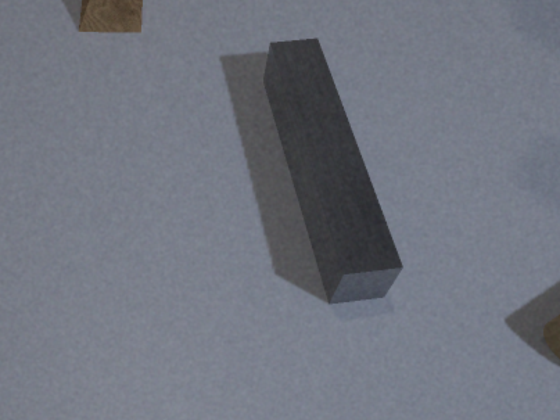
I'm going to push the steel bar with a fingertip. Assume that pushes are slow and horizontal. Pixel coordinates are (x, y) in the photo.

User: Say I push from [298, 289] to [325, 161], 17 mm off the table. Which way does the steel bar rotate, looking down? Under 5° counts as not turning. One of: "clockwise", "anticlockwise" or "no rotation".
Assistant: anticlockwise
